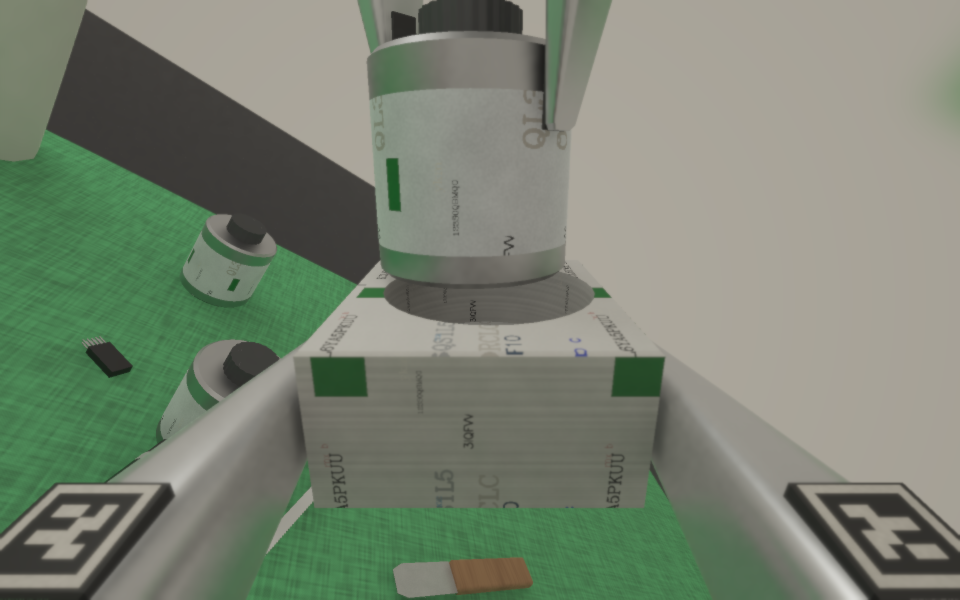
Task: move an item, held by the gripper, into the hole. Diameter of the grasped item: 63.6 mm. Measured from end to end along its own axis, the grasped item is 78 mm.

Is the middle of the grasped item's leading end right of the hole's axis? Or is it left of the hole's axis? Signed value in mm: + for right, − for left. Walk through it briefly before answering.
Leading end at [473, 266], hole at [488, 287]
Gap along the axis ≈ 1.9 mm
Pushed straight in, it lands at [473, 271]
Its miss has a component of 15.5 px left
Scale that way ≈ 2.99 px/mm
Offset = 15.5 / 2.99 = 5.2 mm
=> -5.2

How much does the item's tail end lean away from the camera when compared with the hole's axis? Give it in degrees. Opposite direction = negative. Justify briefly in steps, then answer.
If it were straight, the item would be seen about 76° from end-on
It's seen about 77° from end-on
Its tail end leans 77 - 76 = 1° away from the camera, so its leading end points towards the camera
=> +1

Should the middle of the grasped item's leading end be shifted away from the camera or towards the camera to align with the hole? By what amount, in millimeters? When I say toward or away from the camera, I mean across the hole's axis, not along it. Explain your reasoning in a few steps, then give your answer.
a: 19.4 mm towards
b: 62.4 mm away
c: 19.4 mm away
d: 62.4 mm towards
Leading end at [473, 266], hole at [488, 287]
Gap along the axis ≈ 1.9 mm
Pushed straight in, it lands at [473, 271]
Its miss has a component of 15.7 px away from the camera
Scale that way ≈ 0.81 px/mm
Offset = 15.7 / 0.81 = 19.4 mm
=> a

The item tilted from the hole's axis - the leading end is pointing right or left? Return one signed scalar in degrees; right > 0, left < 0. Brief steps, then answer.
Leading end at [473, 266]
50 mm back along its center line: [471, 114]
If it were straight, that would be at [472, 114]
The difference has a component of 0.8 px left
At about 3.12 px/mm, that's 0.8 / 3.12 = 0.3 mm
Its tail end leans asin(0.3 / 50) = 0° that way
=> 0
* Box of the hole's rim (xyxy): [383, 263, 593, 324]
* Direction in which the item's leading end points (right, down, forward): [0.01, 0.96, 0.29]
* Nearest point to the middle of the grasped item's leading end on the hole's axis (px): [488, 281]
